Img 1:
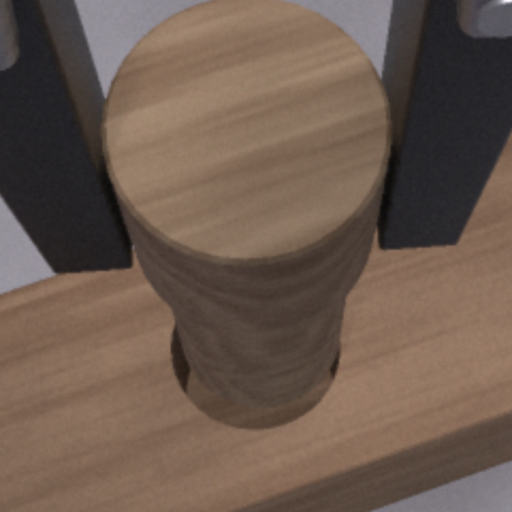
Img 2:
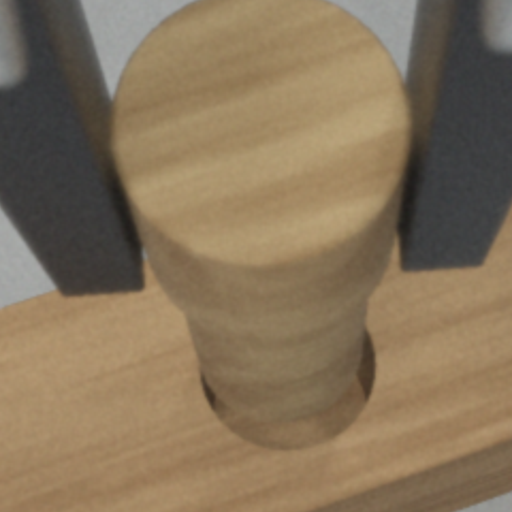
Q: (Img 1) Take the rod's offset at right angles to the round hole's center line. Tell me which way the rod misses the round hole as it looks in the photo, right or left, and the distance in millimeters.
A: Right, 1.0 millimeters
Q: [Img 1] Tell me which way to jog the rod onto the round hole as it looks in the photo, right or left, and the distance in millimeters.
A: Left, 1.0 millimeters
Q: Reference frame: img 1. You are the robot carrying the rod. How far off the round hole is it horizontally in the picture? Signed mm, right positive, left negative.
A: +1.0 mm
